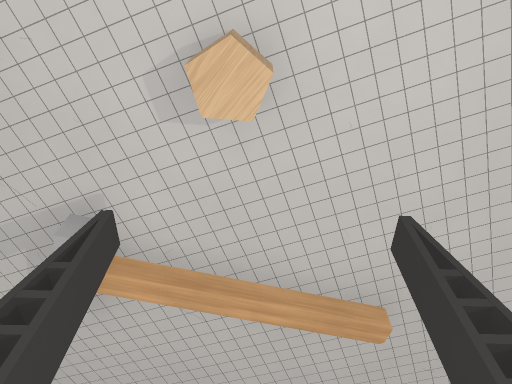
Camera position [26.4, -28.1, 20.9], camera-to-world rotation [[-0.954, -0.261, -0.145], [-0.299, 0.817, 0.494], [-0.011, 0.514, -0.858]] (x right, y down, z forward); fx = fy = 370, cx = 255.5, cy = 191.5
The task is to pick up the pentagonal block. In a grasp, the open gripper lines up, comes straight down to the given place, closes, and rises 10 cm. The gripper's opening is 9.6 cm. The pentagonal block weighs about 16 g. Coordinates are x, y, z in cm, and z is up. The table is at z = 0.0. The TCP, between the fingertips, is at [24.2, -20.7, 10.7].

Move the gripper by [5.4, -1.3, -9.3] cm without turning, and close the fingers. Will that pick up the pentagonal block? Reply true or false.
false
